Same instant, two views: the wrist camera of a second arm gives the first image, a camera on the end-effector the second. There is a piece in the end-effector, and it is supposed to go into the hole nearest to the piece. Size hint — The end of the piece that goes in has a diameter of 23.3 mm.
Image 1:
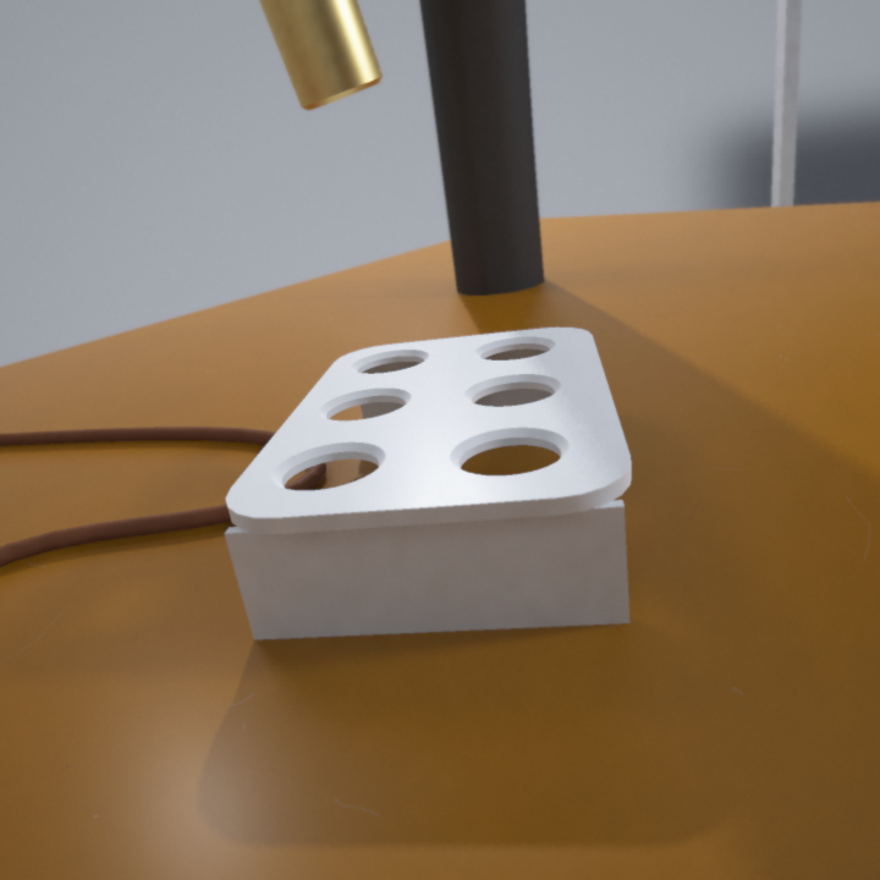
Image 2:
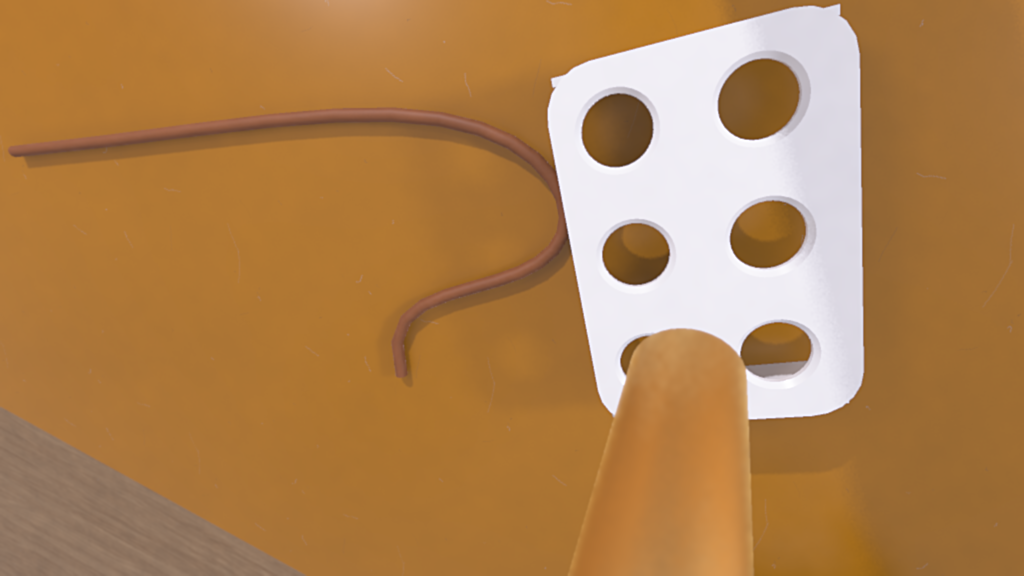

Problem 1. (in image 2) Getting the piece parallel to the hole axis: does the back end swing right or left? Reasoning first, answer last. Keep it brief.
Tip at (686, 371)
30 mm back along its center line: (672, 481)
If it were straight, that would be at (705, 463)
The difference has a component of 34.8 px left
At about 6.57 px/mm, that's 34.8 / 6.57 = 5.3 mm
Its back end leans asin(5.3 / 30) = 10° that way, so its tip points right
Final answer: right
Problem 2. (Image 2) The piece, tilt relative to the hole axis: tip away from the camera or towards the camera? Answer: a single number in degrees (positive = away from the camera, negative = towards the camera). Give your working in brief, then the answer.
Tip at (686, 371)
30 mm back along its center line: (672, 481)
If it were straight, that would be at (705, 463)
The difference has a component of 21.0 px away from the camera
At about 5.18 px/mm, that's 21.0 / 5.18 = 4.1 mm
Its back end leans asin(4.1 / 30) = 8° that way, so its tip points towards the camera
Final answer: -8
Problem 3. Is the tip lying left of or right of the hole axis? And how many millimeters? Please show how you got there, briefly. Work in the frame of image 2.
Tip at (686, 371), hole at (635, 257)
Gap along the axis ≈ 87.1 mm
Pushed straight in, it lands at (663, 258)
Its miss has a component of 28.1 px right
Scale that way ≈ 2.76 px/mm
Offset = 28.1 / 2.76 = 10.2 mm
Final answer: right, 10.2 mm
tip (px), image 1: (343, 96)
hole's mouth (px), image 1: (365, 403)
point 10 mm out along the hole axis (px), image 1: (359, 373)
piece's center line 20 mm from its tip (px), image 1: (313, 14)
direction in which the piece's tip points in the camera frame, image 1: [0.33, 0.83, 0.46]
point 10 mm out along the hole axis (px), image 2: (635, 264)
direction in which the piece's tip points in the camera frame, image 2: [0.36, -0.47, 0.81]
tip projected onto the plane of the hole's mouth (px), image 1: (395, 402)
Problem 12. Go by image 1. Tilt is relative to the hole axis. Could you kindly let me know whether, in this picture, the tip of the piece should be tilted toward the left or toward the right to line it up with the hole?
The tip should be tilted toward the left.
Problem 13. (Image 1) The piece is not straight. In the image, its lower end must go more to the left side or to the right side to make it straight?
left
